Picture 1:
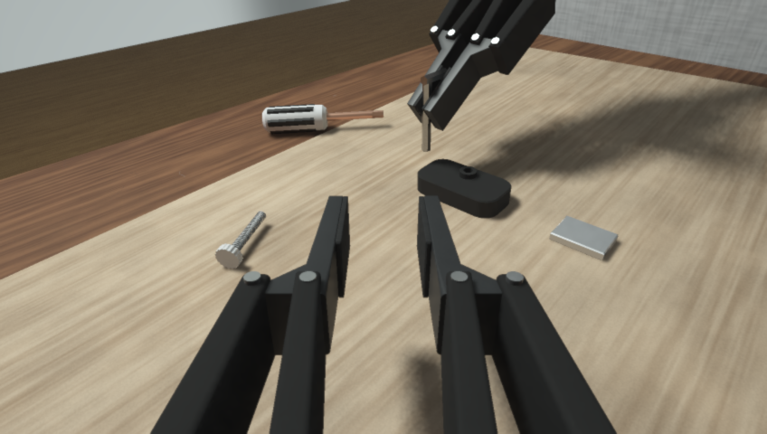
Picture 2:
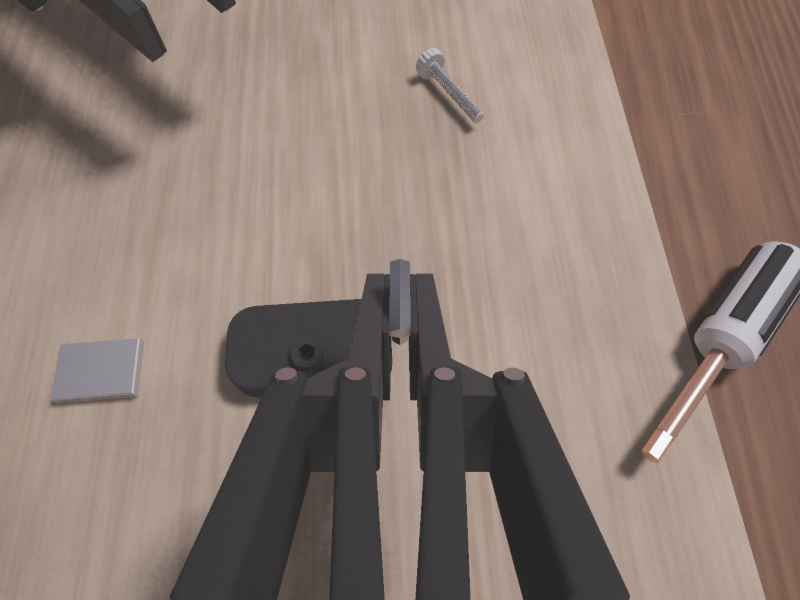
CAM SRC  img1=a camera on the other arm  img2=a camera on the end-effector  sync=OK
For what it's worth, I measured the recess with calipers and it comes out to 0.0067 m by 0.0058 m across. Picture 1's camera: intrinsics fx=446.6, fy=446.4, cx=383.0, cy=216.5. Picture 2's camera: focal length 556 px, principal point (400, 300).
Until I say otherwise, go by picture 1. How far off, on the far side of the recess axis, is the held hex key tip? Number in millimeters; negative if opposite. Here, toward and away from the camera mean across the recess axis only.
18

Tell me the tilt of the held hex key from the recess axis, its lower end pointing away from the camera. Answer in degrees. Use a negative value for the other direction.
0.0
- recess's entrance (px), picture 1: (468, 170)
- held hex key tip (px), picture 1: (426, 150)
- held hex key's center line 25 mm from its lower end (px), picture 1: (426, 116)
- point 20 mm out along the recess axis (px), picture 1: (470, 142)
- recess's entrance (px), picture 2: (306, 352)
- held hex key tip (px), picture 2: (399, 337)
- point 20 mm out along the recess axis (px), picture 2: (297, 332)
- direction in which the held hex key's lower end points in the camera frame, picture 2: [0.00, 0.41, 0.91]
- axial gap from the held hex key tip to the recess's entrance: 5 mm
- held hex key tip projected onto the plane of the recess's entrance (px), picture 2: (399, 341)
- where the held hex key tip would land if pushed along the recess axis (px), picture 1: (426, 156)

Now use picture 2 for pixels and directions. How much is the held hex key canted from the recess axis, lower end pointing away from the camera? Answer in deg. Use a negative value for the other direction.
0.0
